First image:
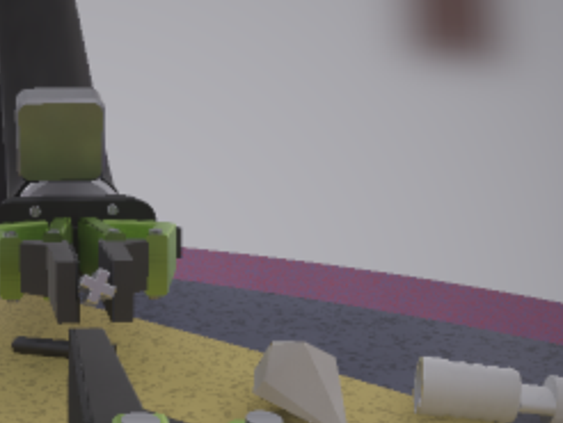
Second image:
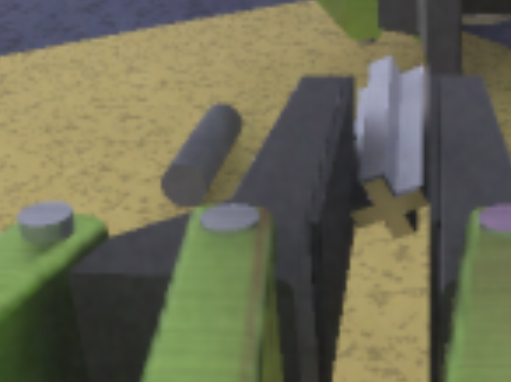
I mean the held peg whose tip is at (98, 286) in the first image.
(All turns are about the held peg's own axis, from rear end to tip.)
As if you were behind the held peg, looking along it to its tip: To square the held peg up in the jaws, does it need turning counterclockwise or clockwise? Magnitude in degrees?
clockwise, 24 deg
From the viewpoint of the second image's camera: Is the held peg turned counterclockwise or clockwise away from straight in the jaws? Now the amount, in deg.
counterclockwise, 24 deg
